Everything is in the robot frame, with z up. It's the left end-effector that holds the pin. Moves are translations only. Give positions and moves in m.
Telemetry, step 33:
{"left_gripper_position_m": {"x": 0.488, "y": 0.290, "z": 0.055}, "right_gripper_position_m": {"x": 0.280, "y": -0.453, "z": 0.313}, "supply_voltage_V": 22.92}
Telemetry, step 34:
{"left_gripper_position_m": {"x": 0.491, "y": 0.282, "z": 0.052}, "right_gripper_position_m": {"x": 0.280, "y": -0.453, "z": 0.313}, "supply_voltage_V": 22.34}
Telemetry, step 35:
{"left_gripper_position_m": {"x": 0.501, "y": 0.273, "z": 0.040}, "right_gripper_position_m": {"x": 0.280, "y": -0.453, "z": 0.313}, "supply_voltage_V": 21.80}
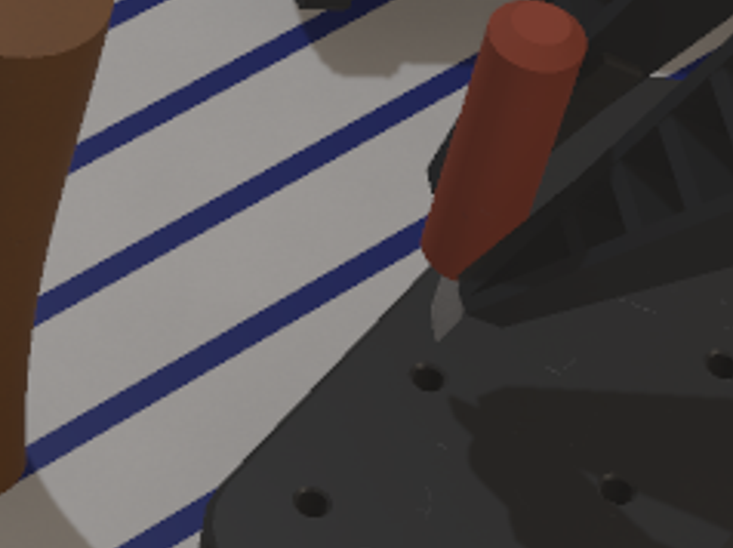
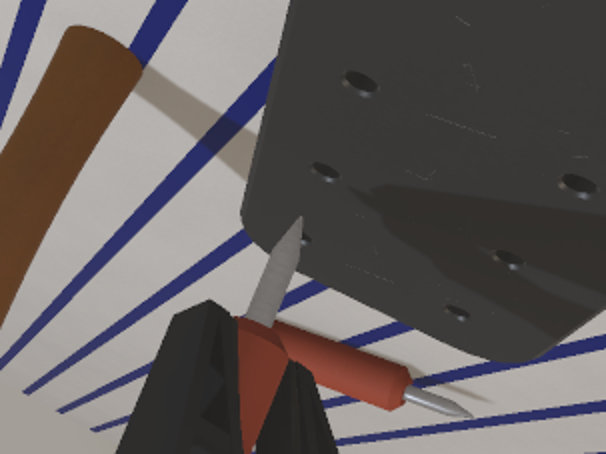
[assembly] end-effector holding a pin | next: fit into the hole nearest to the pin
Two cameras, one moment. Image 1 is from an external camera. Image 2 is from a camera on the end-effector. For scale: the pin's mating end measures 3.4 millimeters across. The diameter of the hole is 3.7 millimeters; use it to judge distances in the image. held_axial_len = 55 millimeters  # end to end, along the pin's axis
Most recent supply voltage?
21.80 V
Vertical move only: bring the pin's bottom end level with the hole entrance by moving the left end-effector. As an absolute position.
{"x": 0.501, "y": 0.273, "z": 0.033}
